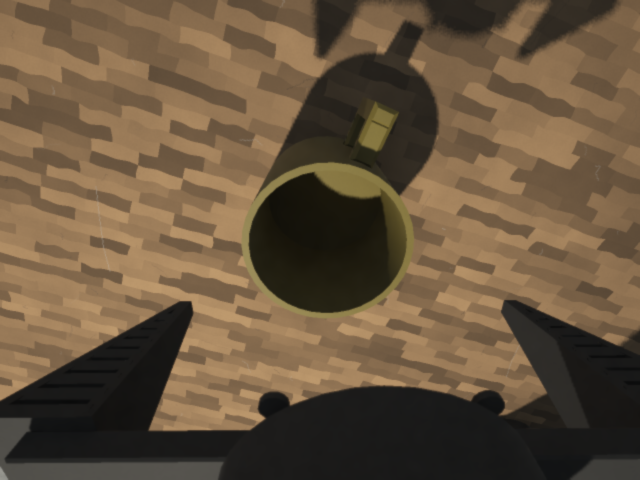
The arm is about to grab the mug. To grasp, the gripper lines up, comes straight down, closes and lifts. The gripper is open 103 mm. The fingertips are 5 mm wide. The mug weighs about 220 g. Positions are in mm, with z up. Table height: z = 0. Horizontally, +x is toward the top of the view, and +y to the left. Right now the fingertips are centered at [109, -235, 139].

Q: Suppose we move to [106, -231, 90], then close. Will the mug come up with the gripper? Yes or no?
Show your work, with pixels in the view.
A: Open fingertips: [220, 250] and [442, 250]
Their height above the table: 90 mm
Way in: clear.
Between the pads: nothing. They close 10 mm short of it.
Answer: No
